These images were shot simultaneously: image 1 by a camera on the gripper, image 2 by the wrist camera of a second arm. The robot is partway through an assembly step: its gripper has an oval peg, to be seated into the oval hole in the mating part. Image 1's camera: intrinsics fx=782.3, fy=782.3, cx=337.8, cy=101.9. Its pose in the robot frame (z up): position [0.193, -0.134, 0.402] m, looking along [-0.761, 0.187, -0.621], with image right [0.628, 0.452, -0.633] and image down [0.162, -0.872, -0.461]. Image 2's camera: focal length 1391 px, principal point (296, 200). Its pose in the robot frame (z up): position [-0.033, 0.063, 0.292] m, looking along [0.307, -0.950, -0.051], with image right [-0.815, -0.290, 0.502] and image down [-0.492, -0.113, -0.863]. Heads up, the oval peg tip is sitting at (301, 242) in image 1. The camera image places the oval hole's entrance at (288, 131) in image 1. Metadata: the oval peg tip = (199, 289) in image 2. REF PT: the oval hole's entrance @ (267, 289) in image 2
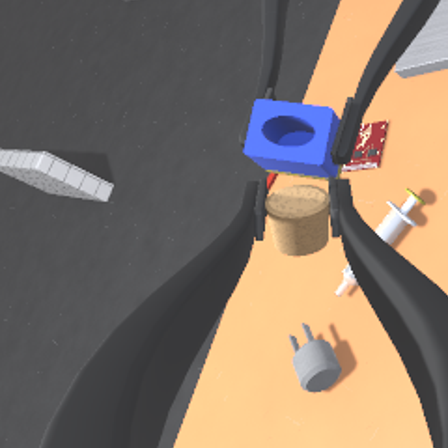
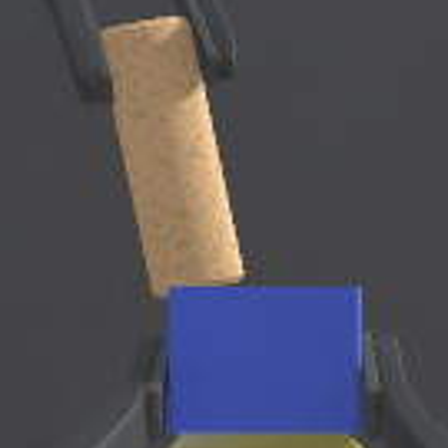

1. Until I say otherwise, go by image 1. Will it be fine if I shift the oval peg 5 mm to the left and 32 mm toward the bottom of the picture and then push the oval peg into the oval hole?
No. That move goes the wrong way. Tilt the oval peg's tail end 13° to the left and 5° toward the bottom of the picture, pivoting on its tip. Turn it 19° clockwise, as seen from its tail end. Move the oval peg 5 mm to the left and 32 mm toward the top of the picture. Then slide it straight in.

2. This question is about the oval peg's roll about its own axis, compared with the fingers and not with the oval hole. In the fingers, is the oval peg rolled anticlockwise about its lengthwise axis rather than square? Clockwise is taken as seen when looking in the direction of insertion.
Yes
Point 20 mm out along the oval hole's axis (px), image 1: (267, 109)
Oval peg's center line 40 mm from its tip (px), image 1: (297, 200)
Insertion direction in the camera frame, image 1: [0.21, 0.31, 0.93]
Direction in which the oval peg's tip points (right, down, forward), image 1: [-0.02, 0.39, 0.92]
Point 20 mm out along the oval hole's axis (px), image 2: (267, 135)
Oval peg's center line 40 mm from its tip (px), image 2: (143, 28)
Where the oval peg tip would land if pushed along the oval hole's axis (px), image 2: (199, 300)
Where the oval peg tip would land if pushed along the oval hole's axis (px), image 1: (303, 243)
